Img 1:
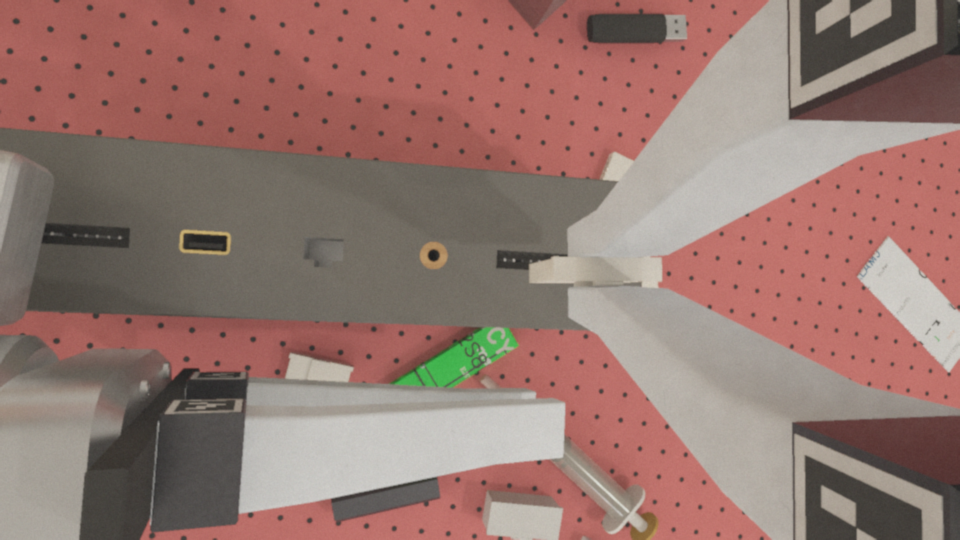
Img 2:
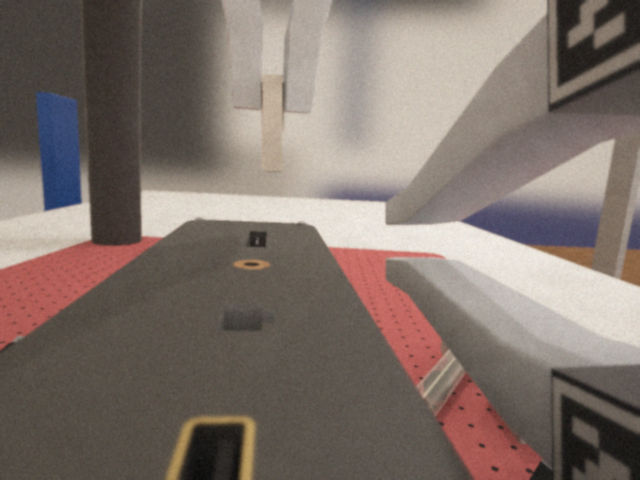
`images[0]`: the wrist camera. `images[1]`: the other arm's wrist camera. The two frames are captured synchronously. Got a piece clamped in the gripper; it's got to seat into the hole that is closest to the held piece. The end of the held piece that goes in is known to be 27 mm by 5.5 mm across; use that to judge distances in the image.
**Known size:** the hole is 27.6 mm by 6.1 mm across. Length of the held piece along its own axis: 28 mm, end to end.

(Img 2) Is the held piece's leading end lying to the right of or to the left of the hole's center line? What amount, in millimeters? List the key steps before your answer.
Leading end at (271, 169), hole at (257, 238)
Gap along the axis ≈ 22.5 mm
Pushed straight in, it lands at (269, 236)
Its miss has a component of 11.9 px right
Scale that way ≈ 2.99 px/mm
Offset = 11.9 / 2.99 = 4.0 mm
Final answer: 4.0 mm right
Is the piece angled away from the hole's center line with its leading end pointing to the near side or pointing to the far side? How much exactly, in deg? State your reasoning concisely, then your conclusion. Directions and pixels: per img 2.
If it were straight, the piece would be seen about 89° from end-on
It's seen about 87° from end-on
Its back end leans 89 - 87 = 2° to the near side, so its leading end points to the far side
Final answer: 2° to the far side
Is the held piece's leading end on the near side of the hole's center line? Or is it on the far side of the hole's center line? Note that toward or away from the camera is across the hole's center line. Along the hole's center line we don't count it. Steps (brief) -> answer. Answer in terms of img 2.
Img 2: leading end at (271, 169), hole at (257, 238)
Img 1: leading end at (572, 274), hole at (536, 261)
Let g be the gap along the axis, d the offset away from img 2's camera, and s the offset to the right in img 2
s ≈ 4.0 mm
In img 2 it looks 23.0 mm out along the axis: 0.98 g + 0.19 d = 23.0
In img 1 it looks 10.6 mm out along the axis: 0.28 g + 0.96 d - 0.1 s = 10.6
Solving: g = 22.5 mm, d = 4.9 mm
Final answer: far side
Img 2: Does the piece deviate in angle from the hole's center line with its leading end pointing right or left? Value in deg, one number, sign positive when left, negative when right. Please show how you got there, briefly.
Leading end at (271, 169)
20 mm back along its center line: (270, 107)
If it were straight, that would be at (273, 107)
The difference has a component of 3.0 px left
At about 3.11 px/mm, that's 3.0 / 3.11 = 1.0 mm
Its back end leans asin(1.0 / 20) = 3° that way, so its leading end points right
Final answer: -3
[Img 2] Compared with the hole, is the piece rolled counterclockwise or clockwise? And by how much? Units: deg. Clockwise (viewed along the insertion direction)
3° counterclockwise
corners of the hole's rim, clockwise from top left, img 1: (497, 250), (575, 254), (574, 272), (496, 268)
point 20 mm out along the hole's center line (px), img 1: (555, 260)
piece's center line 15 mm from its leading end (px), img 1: (590, 271)
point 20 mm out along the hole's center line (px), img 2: (258, 177)
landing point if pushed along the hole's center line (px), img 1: (549, 273)
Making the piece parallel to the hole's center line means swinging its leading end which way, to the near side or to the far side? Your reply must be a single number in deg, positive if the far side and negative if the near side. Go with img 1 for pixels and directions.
-1
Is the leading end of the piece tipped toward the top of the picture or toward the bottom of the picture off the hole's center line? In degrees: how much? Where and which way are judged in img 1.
3° down
